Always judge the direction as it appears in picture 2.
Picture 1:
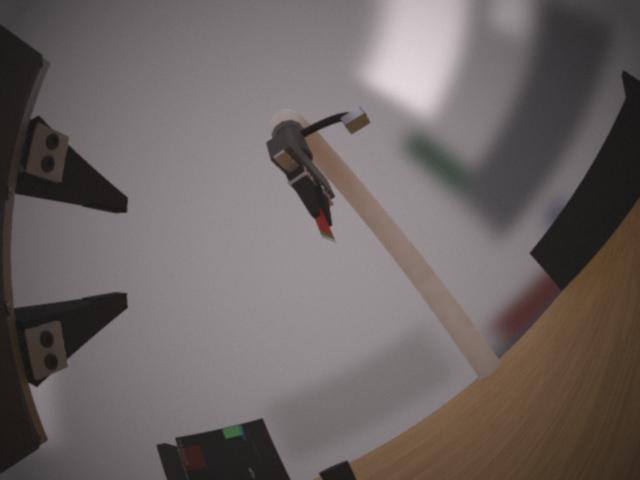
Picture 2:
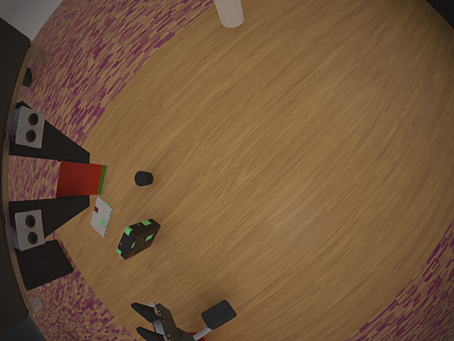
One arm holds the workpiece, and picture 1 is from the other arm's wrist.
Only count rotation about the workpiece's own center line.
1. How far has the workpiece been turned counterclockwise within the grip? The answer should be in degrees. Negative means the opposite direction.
-14
